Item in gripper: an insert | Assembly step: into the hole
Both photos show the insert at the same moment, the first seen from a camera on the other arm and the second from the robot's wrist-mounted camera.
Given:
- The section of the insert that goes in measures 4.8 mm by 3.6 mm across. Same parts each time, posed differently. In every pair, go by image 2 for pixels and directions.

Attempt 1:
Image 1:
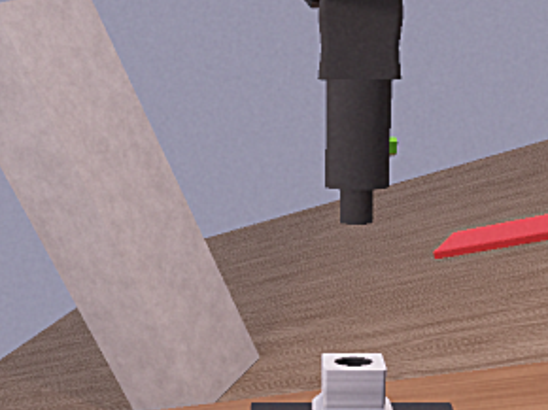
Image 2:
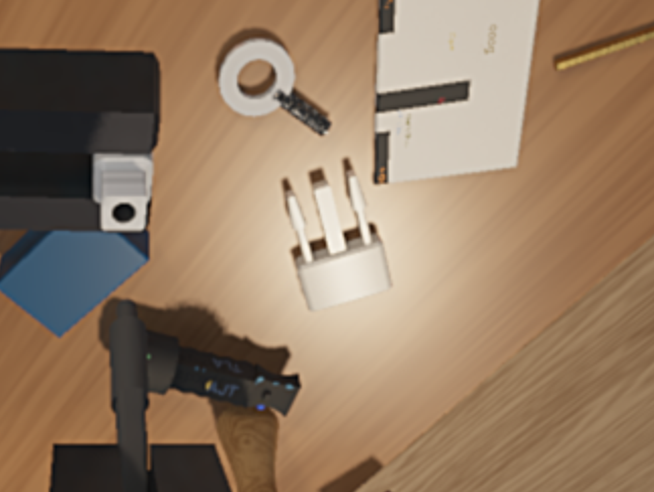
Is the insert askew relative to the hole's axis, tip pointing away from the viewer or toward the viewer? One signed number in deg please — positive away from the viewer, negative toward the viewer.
0

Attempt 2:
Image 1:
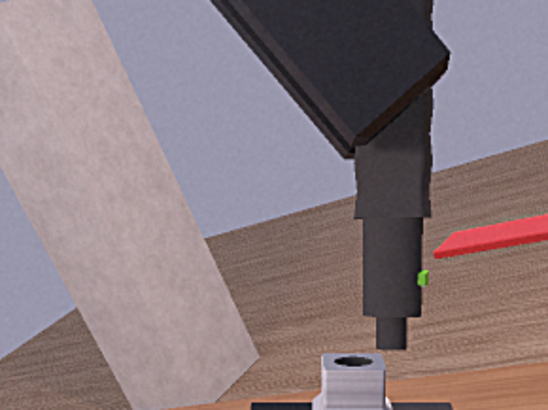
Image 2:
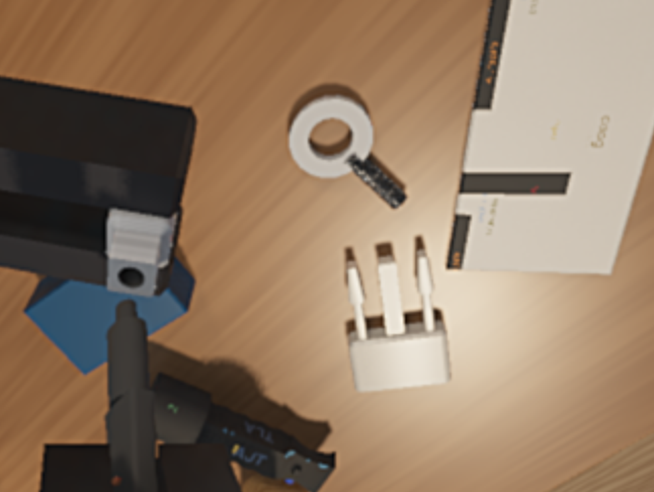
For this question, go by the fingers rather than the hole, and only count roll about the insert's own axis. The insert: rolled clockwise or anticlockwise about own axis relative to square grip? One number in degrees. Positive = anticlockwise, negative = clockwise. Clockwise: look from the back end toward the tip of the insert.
-23
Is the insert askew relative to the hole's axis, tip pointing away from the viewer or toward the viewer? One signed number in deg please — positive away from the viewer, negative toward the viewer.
1

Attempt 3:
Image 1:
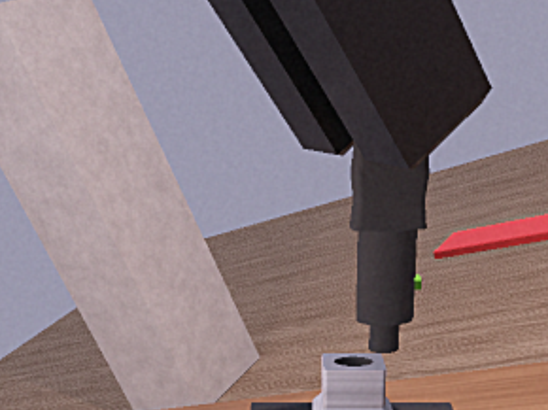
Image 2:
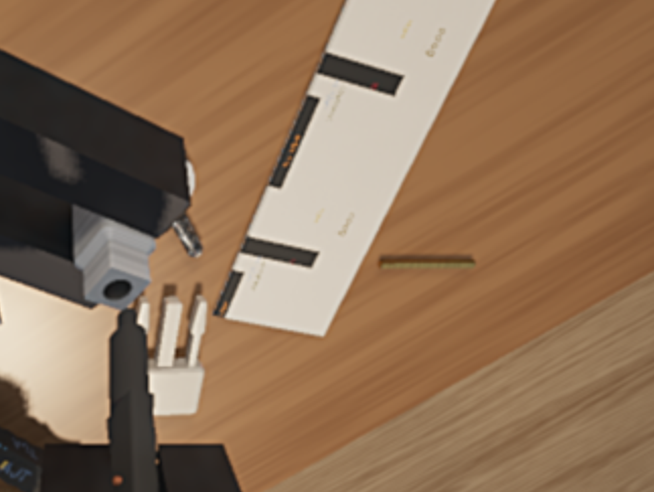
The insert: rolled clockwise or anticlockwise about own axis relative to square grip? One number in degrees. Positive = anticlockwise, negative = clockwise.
-21
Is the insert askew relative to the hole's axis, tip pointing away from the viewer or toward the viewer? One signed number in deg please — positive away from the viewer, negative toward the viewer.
2

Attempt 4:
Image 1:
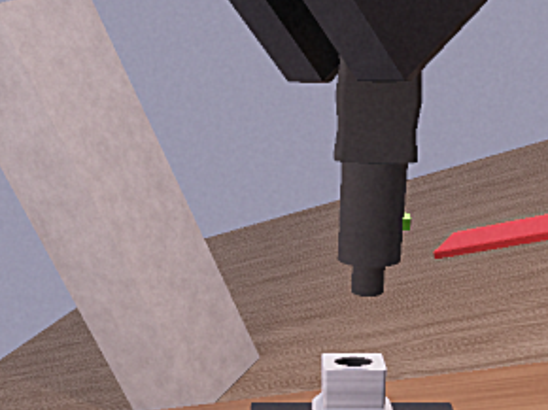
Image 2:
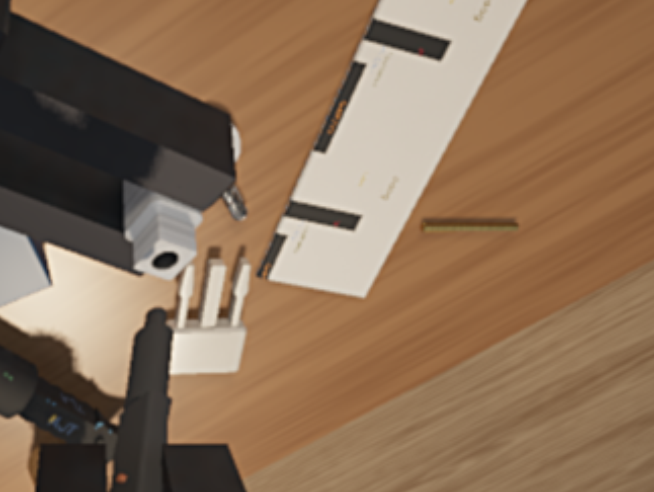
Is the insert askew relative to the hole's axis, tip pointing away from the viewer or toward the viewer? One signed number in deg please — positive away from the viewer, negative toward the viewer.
4
